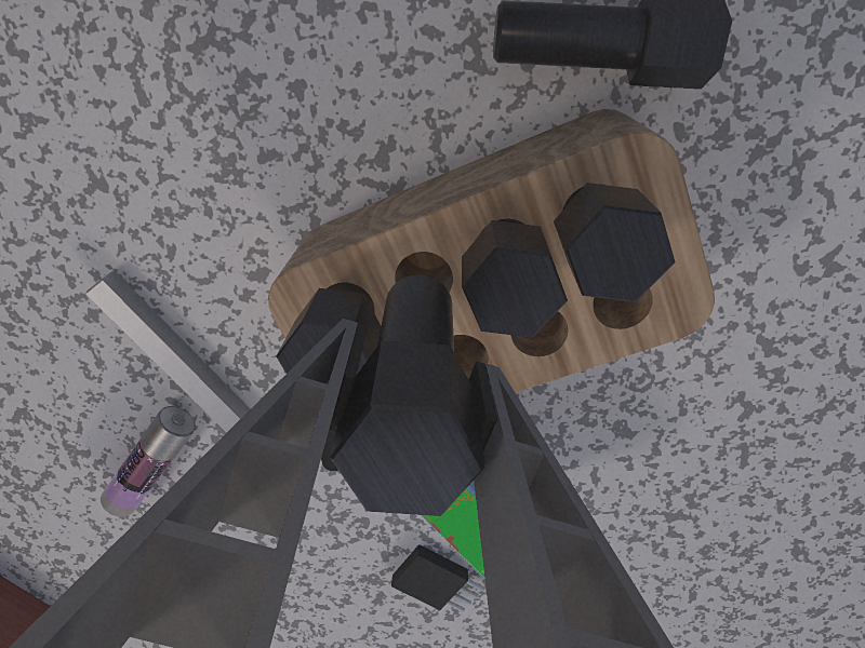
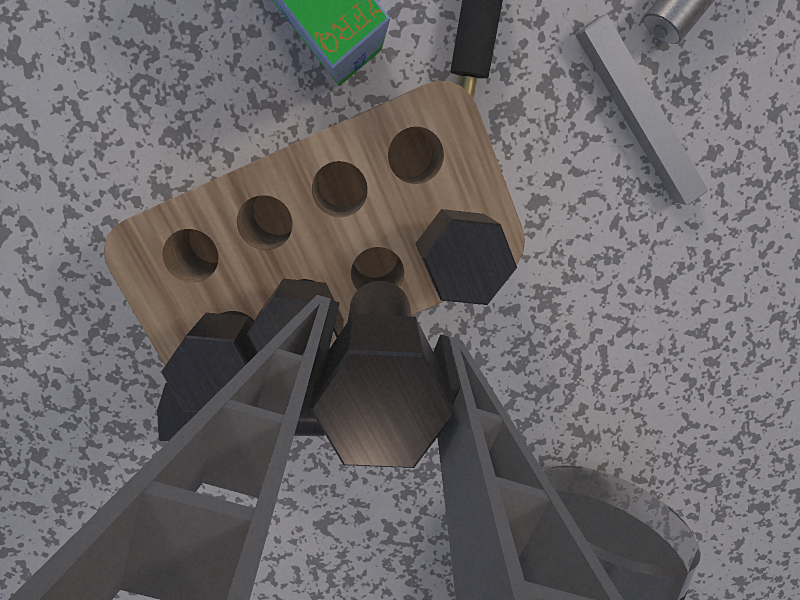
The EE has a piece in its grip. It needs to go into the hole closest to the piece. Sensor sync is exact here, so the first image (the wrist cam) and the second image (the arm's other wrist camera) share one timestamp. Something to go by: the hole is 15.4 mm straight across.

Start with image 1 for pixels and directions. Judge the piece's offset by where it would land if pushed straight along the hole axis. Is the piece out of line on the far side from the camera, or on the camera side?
On the camera side, 4 mm.

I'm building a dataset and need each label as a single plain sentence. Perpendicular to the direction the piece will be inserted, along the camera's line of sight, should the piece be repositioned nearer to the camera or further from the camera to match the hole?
It should be repositioned further from the camera.

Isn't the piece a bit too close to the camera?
Yes

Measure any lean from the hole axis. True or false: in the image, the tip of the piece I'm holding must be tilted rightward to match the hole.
True
